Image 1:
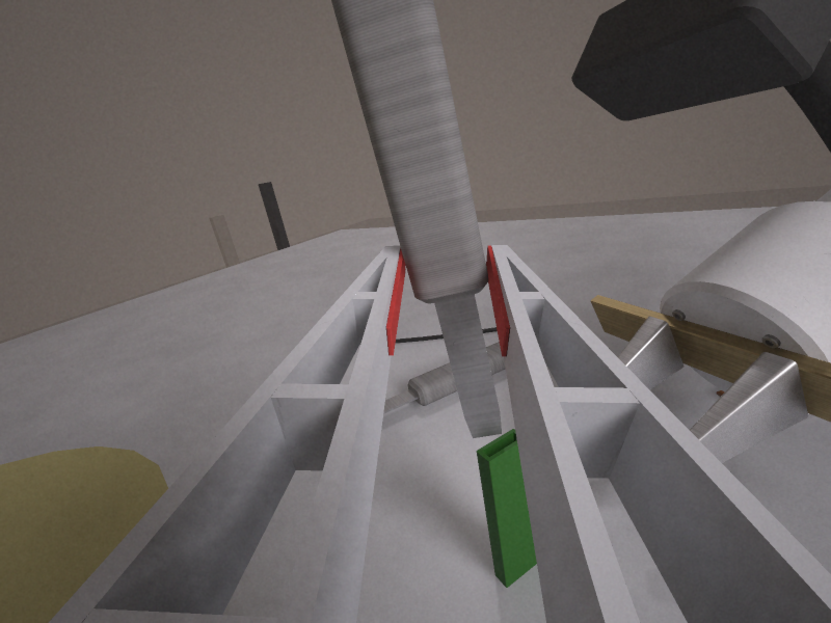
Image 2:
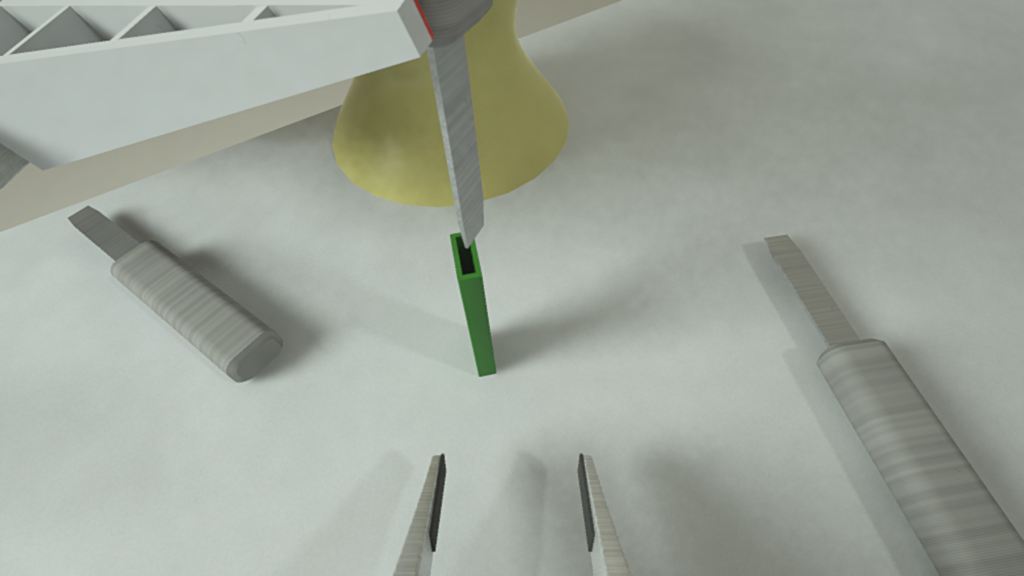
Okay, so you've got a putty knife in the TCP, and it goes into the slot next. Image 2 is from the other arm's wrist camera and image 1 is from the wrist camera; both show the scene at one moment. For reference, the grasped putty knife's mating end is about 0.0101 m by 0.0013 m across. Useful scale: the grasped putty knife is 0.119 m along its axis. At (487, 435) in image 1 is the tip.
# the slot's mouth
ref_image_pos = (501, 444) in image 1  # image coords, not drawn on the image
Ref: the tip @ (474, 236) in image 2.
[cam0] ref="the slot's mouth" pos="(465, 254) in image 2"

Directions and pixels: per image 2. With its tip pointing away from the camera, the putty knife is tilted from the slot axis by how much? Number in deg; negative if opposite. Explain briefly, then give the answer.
Tip at (474, 236)
30 mm back along its center line: (457, 118)
If it were straight, that would be at (458, 126)
The difference has a component of 8.8 px away from the camera
At about 3.24 px/mm, that's 8.8 / 3.24 = 2.7 mm
Its rear end leans asin(2.7 / 30) = 5° that way, so its tip points toward the camera
=> -5

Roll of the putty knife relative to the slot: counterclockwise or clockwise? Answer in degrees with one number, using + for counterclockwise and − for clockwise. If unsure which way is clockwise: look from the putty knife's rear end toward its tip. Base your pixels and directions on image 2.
-35

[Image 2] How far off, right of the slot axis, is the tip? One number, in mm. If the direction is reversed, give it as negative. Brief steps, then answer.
Tip at (474, 236), slot at (465, 254)
Gap along the axis ≈ 2.8 mm
Pushed straight in, it lands at (476, 244)
Its miss has a component of 12.2 px right
Scale that way ≈ 4.2 px/mm
Offset = 12.2 / 4.2 = 2.9 mm
=> 2.9

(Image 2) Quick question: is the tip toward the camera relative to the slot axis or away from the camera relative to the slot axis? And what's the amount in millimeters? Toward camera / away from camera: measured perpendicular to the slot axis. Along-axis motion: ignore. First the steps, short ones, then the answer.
Image 2: tip at (474, 236), slot at (465, 254)
Image 1: tip at (487, 435), slot at (501, 444)
Let g be the gap along the axis, d the offset away from image 2's camera, and s the offset to the right in image 2
s ≈ 2.9 mm
In image 2 it looks 3.8 mm out along the axis: 0.65 g + 0.76 d - 0.02 s = 3.8
In image 1 it looks 2.7 mm out along the axis: 0.77 g - 0.38 d + 0.52 s = 2.7
Solving: g = 2.9 mm, d = 2.6 mm
=> Away, 2.6 mm
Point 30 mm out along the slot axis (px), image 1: (490, 352)
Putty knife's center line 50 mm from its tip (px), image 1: (449, 276)
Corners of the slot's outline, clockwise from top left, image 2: (455, 236), (468, 234), (476, 272), (462, 275)
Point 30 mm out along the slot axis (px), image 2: (446, 150)
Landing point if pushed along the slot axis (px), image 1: (488, 443)

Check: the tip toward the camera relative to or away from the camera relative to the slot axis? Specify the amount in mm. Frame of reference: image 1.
Away, 0.9 mm

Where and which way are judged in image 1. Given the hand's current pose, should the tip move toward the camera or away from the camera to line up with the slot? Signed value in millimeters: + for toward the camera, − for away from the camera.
0.9
